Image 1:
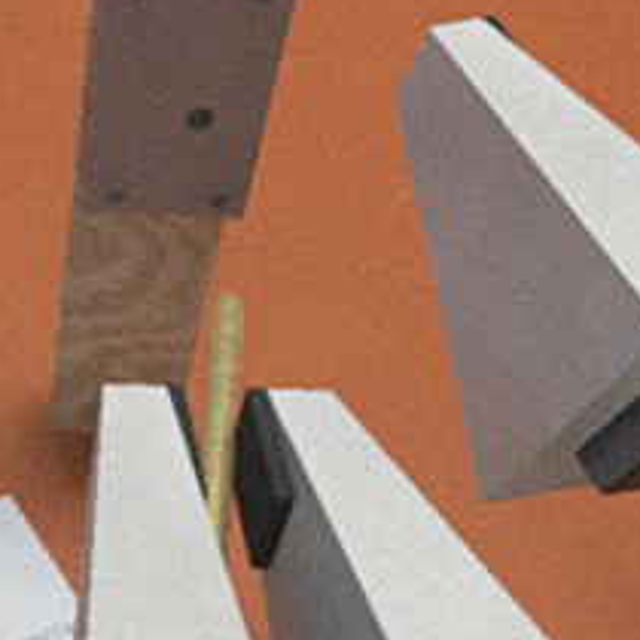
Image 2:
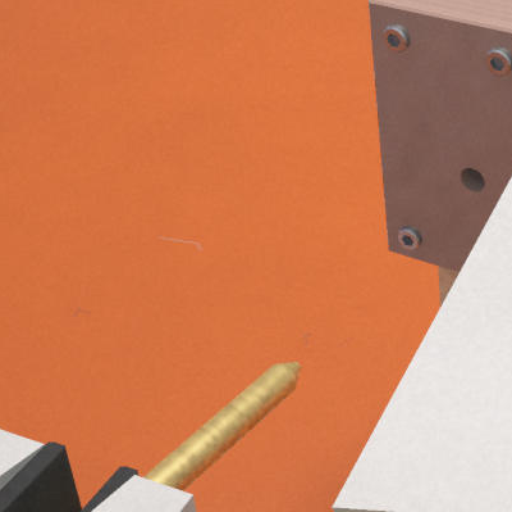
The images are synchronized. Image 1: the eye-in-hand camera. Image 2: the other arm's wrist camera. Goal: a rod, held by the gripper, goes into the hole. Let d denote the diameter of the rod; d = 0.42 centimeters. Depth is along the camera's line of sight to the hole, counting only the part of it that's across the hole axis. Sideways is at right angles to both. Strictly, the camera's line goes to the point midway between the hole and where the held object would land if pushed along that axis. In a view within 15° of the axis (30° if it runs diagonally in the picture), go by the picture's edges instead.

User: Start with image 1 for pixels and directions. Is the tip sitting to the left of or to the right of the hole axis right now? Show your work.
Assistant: Tip at (229, 295), hole at (199, 119)
Gap along the axis ≈ 48.4 mm
Pushed straight in, it lands at (202, 107)
Its miss has a component of 4.7 px to the right
Scale that way ≈ 6.16 px/mm
Offset = 4.7 / 6.16 = 0.8 mm
Answer: right
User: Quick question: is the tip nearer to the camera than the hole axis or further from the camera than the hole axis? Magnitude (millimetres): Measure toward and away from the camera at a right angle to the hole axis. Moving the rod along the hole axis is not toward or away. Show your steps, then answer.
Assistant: Image 1: tip at (229, 295), hole at (199, 119)
Image 2: tip at (297, 365), hole at (472, 180)
Let g be the gap along the axis, d the offset away from image 1's camera, and s the offset to the right in image 1
s ≈ 0.8 mm
In image 1 it looks 24.8 mm out along the axis: 0.55 g + 0.83 d = 24.8
In image 2 it looks -1.2 mm across the axis (right is positive): 0.76 d + 0.65 s = -1.2
Solving: g = 48.5 mm, d = -2.3 mm
Answer: 2.3 mm nearer
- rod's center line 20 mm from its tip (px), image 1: (220, 399)
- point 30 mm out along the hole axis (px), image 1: (214, 226)
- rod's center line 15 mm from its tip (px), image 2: (205, 446)
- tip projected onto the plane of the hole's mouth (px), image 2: (473, 168)
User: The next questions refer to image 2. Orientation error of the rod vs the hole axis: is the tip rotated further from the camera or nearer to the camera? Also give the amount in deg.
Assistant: 5° nearer
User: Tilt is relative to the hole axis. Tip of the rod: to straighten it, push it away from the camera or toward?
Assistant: Away
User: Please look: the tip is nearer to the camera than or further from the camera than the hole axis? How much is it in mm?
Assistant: 2.0 mm nearer
